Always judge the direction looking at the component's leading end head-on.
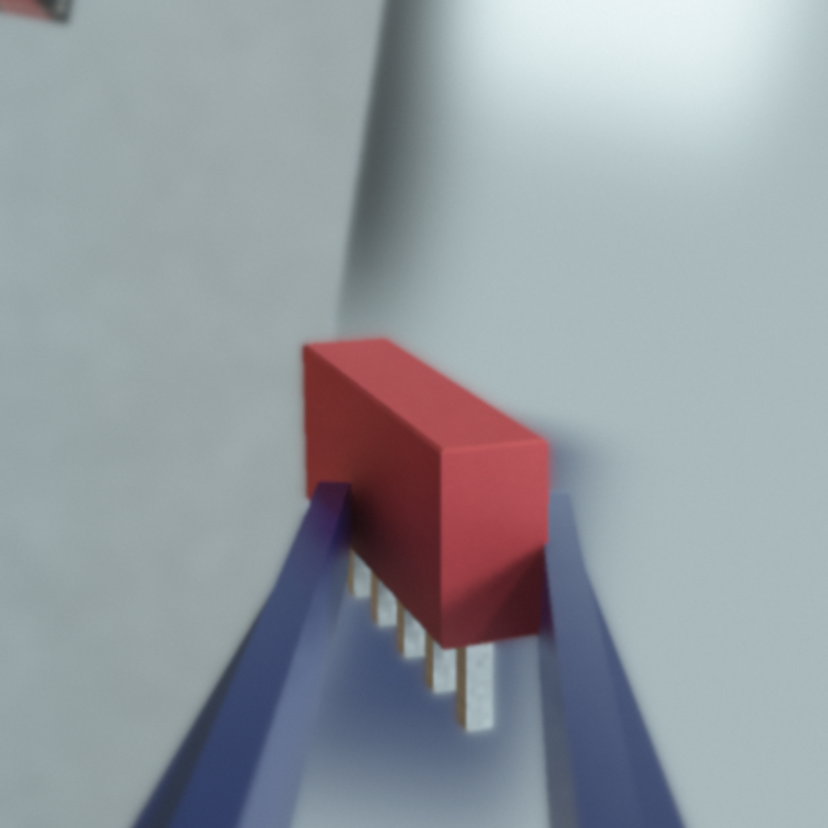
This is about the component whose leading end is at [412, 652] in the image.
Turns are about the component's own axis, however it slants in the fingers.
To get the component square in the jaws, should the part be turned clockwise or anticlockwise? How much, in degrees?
21° anticlockwise
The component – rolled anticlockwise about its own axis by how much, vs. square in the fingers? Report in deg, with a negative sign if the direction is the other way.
-21
